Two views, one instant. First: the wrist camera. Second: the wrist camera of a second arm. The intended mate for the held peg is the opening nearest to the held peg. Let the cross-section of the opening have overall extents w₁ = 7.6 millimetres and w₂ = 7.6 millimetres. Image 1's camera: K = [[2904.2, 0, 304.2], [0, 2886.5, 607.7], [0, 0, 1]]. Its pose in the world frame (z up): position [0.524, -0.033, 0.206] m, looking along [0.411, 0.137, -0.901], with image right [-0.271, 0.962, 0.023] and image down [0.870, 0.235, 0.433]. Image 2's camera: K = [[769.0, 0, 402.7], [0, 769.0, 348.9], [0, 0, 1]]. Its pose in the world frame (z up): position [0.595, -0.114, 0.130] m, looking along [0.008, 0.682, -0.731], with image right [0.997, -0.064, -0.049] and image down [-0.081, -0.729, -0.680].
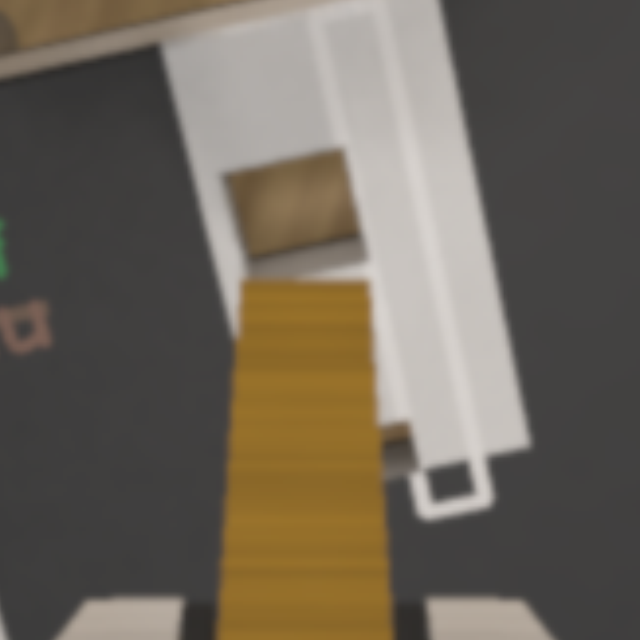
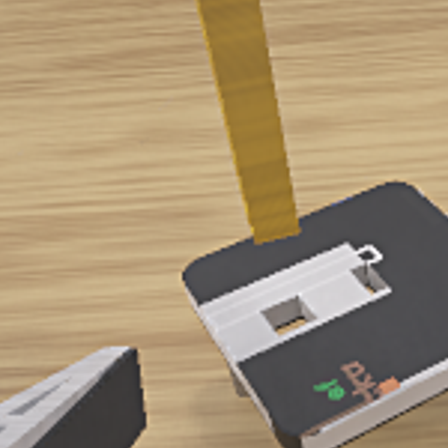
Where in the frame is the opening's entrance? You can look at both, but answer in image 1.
[296, 219]

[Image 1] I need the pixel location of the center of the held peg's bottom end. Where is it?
[305, 339]

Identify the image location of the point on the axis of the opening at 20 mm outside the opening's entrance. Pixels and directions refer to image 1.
[303, 331]

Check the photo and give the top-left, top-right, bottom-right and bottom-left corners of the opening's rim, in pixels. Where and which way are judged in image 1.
[221, 175], [343, 148], [369, 263], [249, 289]

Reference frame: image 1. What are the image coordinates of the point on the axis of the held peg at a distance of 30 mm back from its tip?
[305, 567]

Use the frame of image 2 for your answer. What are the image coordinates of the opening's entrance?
[288, 314]

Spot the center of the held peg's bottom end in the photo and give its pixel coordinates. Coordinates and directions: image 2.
[273, 225]

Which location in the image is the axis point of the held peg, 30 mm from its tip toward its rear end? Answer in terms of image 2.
[235, 44]

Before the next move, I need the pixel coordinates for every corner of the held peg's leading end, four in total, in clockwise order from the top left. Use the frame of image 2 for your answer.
[246, 217], [289, 206], [300, 233], [255, 244]

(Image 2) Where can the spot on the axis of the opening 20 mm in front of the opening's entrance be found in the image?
[268, 224]

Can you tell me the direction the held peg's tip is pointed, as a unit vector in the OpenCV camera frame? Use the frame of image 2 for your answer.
[0.04, 0.67, 0.75]

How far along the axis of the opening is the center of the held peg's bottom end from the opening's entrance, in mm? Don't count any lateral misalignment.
20 mm

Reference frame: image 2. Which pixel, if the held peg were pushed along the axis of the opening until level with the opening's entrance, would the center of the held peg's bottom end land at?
[292, 312]

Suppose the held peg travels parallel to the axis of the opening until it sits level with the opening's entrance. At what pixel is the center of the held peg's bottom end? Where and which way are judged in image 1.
[298, 229]

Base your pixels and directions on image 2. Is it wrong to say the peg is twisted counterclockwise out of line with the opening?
Yes

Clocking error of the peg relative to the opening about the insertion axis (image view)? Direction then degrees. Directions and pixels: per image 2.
CW 12.6 deg

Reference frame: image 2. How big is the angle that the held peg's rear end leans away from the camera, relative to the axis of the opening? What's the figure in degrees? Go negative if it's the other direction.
-1.3

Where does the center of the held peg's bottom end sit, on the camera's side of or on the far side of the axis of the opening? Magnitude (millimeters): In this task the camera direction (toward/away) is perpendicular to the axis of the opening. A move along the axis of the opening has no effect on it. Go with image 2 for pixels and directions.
0 mm
